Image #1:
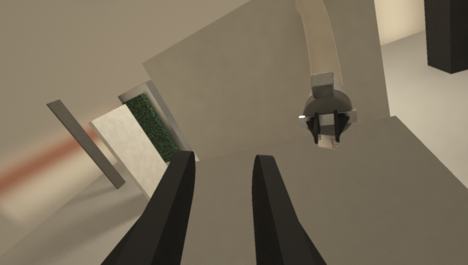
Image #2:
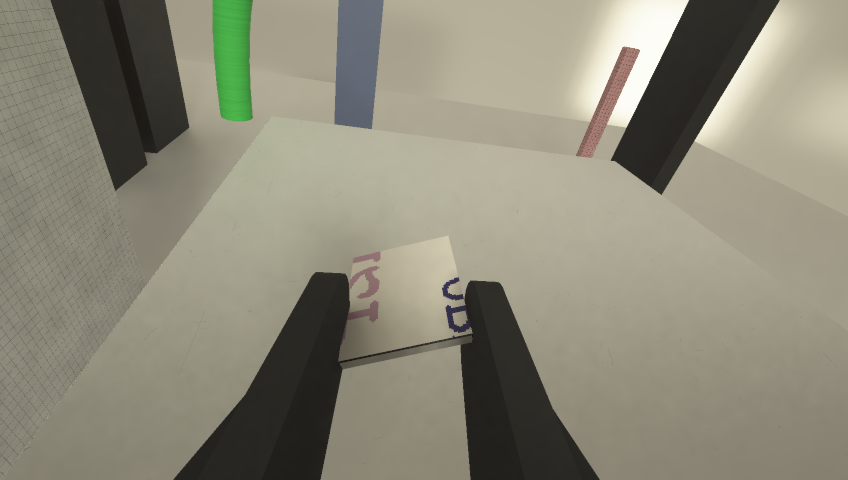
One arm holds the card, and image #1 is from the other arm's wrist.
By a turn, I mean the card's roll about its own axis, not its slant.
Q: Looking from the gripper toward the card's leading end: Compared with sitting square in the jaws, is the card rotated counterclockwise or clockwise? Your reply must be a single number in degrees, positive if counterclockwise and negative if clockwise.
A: 16.7

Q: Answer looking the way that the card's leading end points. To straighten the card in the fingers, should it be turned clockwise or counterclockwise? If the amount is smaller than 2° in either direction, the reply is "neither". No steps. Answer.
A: Clockwise

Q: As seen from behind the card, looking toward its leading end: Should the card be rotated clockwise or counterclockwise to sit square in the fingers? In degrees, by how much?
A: Clockwise, 16.7°

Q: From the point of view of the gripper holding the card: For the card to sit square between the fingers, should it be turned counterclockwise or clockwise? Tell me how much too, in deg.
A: Clockwise, 16.7°

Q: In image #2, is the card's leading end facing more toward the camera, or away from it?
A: Away
